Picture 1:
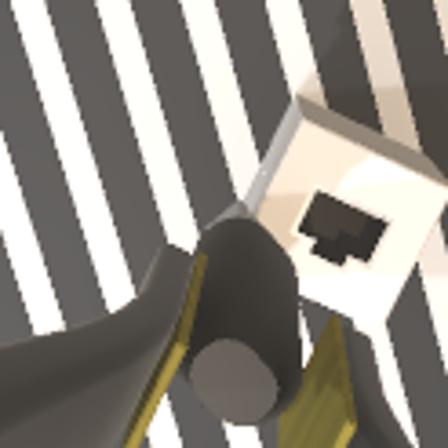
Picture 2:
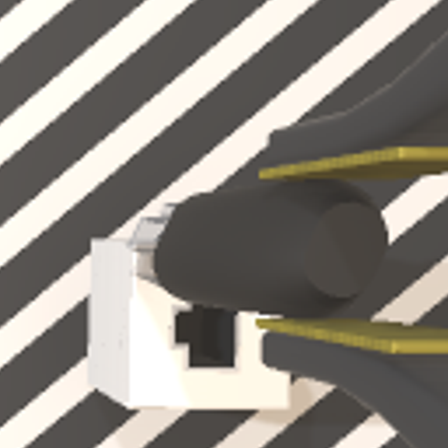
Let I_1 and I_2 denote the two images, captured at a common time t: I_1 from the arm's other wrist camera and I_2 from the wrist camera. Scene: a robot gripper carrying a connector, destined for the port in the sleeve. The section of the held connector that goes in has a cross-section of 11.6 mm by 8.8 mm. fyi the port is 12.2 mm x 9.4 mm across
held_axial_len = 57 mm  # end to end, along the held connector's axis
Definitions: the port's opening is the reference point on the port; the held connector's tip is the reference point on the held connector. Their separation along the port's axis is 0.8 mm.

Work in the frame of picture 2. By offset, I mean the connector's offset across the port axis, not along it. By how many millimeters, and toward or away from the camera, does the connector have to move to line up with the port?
10.1 mm away from the camera.

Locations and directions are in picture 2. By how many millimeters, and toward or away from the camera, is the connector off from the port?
10.1 mm toward the camera.

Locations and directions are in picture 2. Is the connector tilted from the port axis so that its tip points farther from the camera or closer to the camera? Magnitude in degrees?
0 degrees

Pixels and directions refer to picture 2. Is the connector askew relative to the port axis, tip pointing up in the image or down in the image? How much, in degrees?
Down, 2 degrees

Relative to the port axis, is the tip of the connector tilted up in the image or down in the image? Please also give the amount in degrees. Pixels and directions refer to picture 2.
Down, 2 degrees

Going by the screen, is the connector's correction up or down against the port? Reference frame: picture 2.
The correction is down on the screen.

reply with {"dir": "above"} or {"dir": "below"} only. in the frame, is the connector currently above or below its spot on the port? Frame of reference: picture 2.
{"dir": "above"}

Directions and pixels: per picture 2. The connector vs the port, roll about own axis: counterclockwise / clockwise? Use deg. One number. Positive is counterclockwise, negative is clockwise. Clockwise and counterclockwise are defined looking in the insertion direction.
-24

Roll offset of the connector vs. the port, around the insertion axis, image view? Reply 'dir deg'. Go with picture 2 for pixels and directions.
cw 24
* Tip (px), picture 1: (248, 240)
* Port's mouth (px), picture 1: (342, 226)
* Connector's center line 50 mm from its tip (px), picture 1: (236, 358)
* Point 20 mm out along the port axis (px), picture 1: (355, 264)
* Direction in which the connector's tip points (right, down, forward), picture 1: [0.01, -0.17, 0.99]
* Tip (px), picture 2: (166, 247)
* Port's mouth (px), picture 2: (213, 327)
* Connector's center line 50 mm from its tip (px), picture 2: (315, 249)
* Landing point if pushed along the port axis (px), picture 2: (164, 247)
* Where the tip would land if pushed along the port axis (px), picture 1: (248, 239)

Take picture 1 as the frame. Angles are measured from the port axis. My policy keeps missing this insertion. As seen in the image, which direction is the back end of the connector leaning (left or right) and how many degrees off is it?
Left, 2 degrees

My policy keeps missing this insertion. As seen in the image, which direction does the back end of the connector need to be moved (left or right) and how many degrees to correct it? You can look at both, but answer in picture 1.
Right, 2 degrees
